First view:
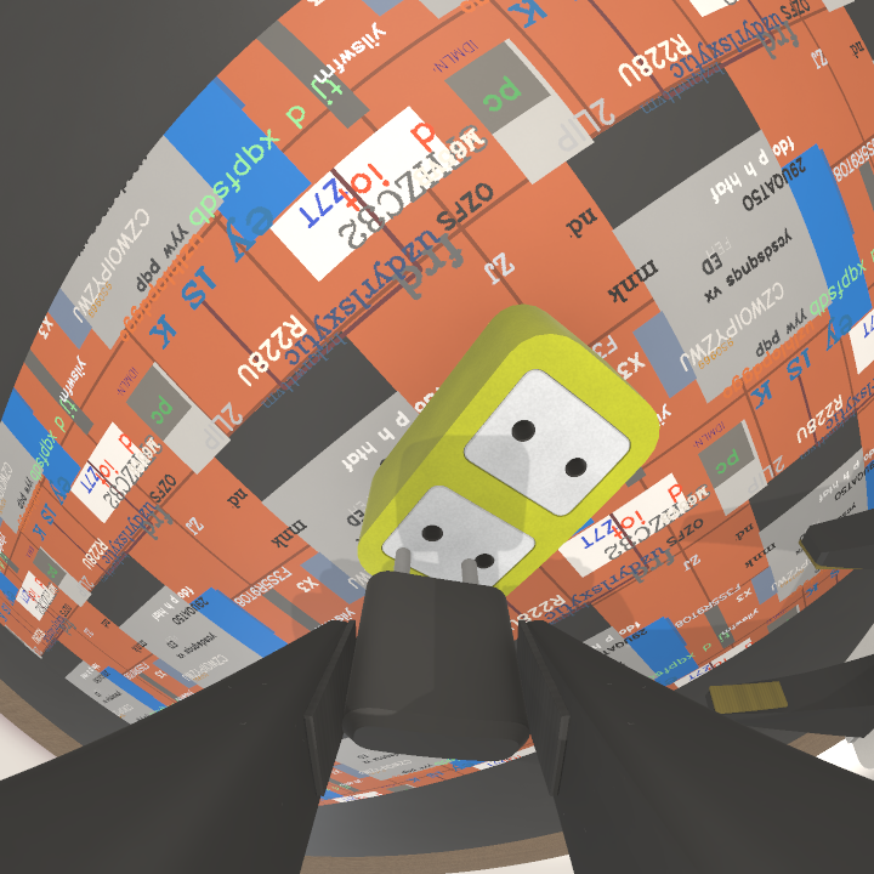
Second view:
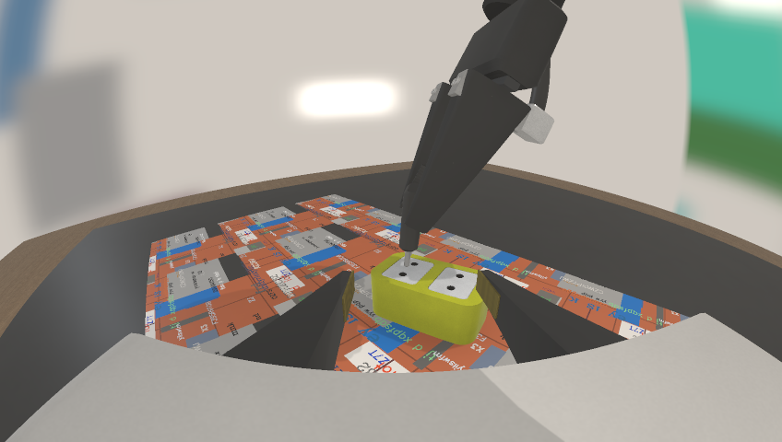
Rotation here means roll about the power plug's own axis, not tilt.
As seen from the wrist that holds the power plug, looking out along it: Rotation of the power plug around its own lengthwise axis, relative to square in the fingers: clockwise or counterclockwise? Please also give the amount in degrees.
Clockwise, 12°
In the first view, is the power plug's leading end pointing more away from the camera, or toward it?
Away
